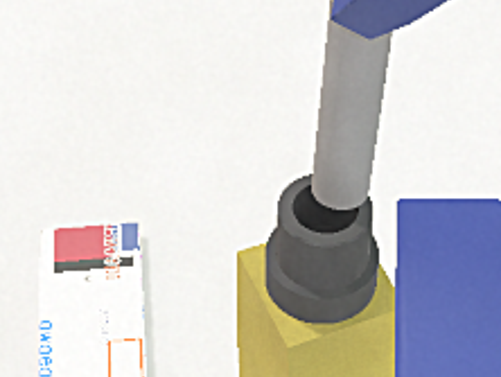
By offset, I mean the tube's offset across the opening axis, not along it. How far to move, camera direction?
5 mm toward the camera.
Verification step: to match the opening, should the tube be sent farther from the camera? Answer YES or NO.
NO
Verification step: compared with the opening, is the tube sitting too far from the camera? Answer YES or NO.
YES
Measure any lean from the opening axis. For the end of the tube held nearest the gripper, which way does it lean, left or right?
right
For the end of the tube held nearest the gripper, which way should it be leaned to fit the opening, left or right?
left
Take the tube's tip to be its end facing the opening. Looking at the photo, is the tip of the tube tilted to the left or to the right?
To the left.
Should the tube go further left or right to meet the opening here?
left
